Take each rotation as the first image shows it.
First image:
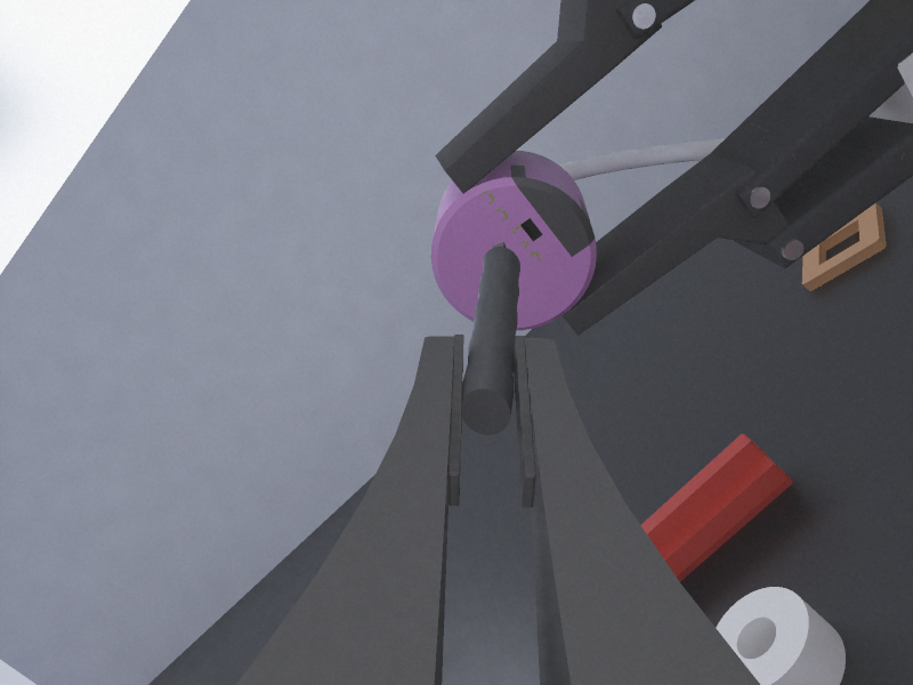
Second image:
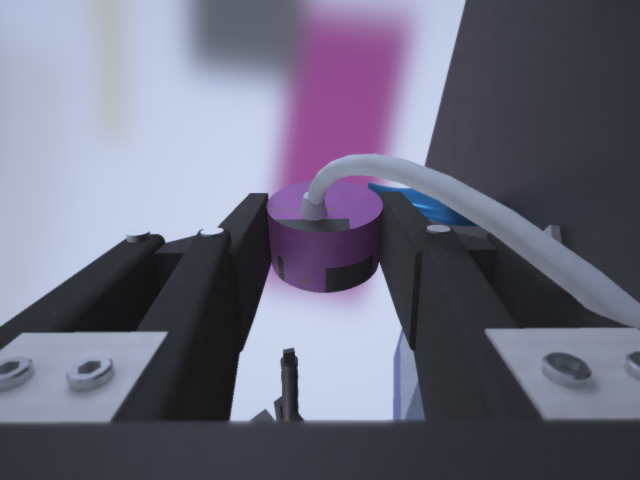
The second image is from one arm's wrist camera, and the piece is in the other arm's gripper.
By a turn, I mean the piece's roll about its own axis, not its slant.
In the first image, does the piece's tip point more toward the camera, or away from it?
Away
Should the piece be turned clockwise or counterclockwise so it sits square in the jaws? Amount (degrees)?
23.0° clockwise
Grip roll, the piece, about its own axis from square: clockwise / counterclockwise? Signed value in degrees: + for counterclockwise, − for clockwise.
23.0
